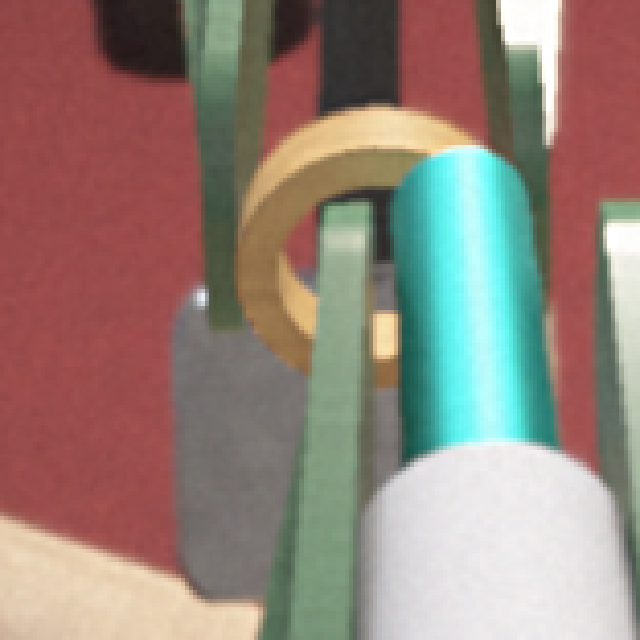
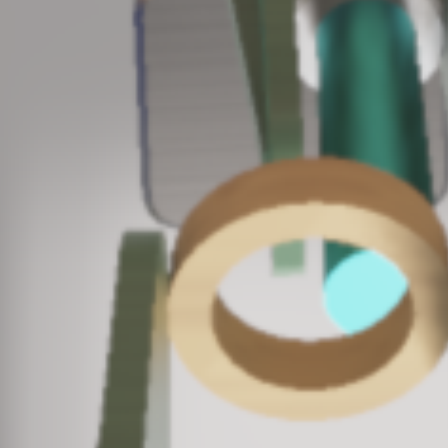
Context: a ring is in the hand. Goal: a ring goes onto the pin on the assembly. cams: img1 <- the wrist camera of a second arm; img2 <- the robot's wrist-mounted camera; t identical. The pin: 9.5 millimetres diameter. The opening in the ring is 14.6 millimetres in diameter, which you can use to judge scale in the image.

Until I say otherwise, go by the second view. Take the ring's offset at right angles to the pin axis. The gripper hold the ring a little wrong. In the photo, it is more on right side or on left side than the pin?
Left side
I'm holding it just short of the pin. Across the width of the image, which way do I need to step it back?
To the right.
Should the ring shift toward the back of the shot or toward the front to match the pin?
Toward the back
